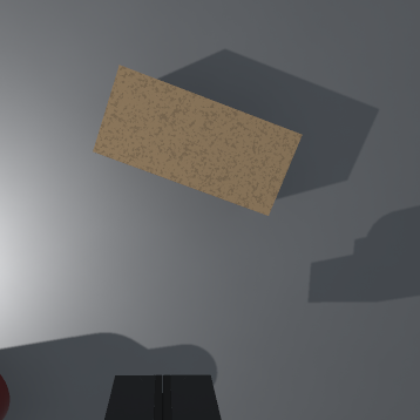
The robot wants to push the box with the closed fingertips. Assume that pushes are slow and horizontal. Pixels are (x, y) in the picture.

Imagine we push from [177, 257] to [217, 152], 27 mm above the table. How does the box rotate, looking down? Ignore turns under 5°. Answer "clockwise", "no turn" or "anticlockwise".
anticlockwise
